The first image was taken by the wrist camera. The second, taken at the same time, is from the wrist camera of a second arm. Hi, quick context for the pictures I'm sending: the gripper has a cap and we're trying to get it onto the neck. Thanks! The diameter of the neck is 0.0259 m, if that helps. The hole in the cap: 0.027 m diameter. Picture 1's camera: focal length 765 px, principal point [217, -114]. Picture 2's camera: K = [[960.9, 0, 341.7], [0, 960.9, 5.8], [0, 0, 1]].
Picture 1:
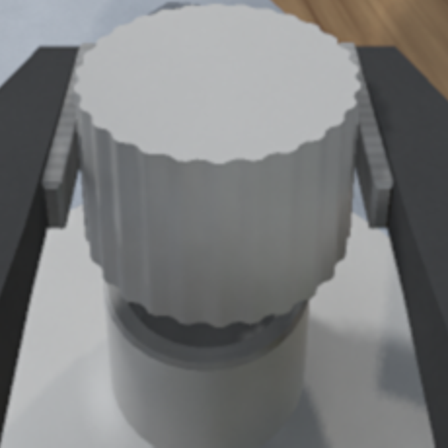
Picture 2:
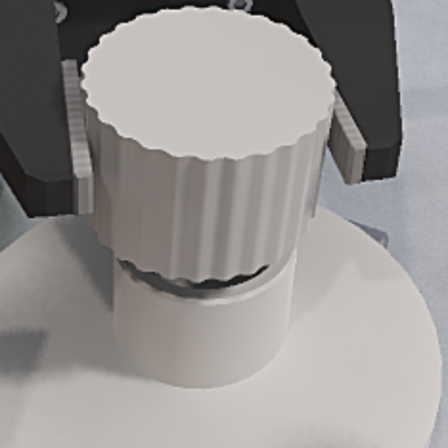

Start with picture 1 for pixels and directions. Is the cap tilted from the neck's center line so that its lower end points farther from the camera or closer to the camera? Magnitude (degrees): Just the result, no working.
Closer, 4°
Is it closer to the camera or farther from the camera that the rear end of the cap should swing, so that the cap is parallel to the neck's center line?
Closer
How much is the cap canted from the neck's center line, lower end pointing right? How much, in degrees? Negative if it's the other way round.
0
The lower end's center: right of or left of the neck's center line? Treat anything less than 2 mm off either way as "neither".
neither
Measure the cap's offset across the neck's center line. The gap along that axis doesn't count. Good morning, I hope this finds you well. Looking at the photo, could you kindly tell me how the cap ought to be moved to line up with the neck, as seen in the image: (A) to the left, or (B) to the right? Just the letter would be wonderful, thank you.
A
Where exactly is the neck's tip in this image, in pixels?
[207, 267]
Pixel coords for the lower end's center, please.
[217, 213]
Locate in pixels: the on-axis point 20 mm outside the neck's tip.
[206, 140]
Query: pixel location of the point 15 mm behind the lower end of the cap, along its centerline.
[217, 107]
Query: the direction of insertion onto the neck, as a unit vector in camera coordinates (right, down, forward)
[0.00, 0.92, 0.39]
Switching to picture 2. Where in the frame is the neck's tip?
[207, 234]
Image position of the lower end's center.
[201, 191]
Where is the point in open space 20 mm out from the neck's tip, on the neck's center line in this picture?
[214, 119]
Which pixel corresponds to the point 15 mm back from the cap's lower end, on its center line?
[208, 106]
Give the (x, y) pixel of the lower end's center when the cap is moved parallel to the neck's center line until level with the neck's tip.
[198, 238]
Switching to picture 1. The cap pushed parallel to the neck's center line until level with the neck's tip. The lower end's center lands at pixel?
[217, 263]
